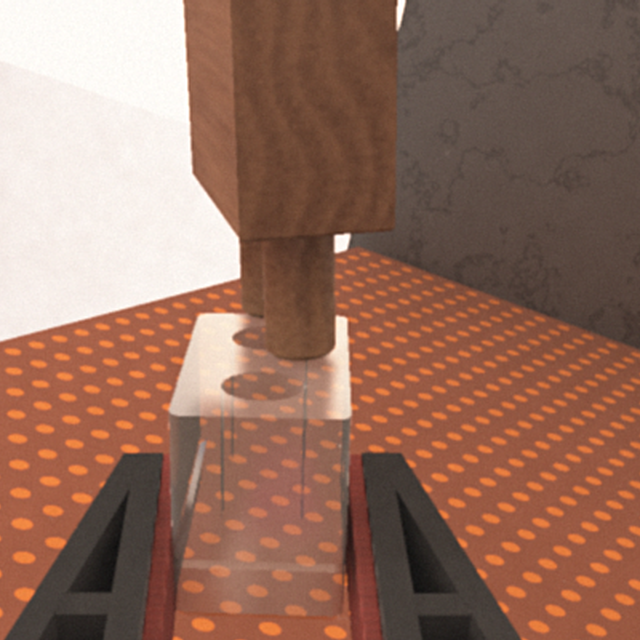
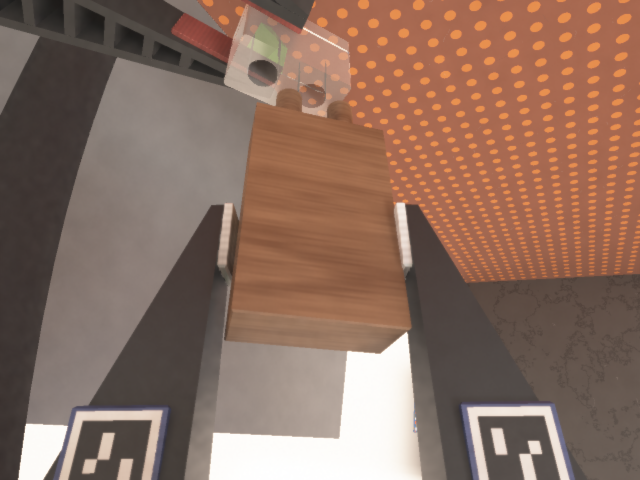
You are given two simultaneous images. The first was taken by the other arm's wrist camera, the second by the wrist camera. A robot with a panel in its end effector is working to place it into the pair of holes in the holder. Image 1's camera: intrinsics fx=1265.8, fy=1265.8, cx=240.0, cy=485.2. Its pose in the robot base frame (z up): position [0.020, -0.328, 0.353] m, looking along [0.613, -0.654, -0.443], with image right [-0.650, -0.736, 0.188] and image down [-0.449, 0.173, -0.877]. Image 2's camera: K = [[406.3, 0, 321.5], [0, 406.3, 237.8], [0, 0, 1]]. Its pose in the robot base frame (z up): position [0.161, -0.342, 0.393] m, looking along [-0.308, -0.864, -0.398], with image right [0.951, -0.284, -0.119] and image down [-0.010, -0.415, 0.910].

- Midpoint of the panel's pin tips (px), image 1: (286, 329)
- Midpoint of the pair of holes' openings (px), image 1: (266, 360)
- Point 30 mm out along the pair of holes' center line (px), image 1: (269, 86)
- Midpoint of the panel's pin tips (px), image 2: (314, 104)
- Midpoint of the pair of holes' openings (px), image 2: (287, 85)
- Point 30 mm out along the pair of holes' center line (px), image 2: (281, 157)
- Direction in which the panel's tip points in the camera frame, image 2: [-0.01, -0.82, 0.57]
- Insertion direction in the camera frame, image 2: [0.01, -0.84, 0.54]
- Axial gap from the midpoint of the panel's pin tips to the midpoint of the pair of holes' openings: 0.4 mm
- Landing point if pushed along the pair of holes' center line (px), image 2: (314, 103)
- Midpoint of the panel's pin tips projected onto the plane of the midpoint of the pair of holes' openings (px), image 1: (286, 332)
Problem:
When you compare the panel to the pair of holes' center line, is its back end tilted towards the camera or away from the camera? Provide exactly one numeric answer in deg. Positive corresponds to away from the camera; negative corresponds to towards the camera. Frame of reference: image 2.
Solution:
-2
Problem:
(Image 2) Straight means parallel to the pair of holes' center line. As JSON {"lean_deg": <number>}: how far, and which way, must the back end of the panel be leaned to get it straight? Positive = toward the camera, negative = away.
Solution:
{"lean_deg": -2}
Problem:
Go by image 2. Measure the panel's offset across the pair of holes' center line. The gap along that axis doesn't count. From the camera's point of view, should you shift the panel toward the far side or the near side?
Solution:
The near side
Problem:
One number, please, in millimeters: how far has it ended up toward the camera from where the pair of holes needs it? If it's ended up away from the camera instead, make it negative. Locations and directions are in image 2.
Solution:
-6.0 mm
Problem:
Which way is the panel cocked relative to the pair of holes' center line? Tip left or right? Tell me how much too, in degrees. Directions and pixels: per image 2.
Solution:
1° left
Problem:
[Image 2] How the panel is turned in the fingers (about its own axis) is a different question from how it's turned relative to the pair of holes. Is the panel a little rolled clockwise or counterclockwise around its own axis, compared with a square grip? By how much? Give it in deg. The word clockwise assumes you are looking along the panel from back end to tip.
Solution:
15° clockwise
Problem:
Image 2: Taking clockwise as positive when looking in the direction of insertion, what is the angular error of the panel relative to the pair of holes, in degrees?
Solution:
-13°
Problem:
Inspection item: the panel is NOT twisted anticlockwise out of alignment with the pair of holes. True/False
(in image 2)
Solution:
False
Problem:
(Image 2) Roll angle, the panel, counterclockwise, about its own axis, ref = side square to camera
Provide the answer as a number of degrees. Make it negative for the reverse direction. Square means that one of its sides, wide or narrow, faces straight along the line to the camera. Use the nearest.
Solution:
-15
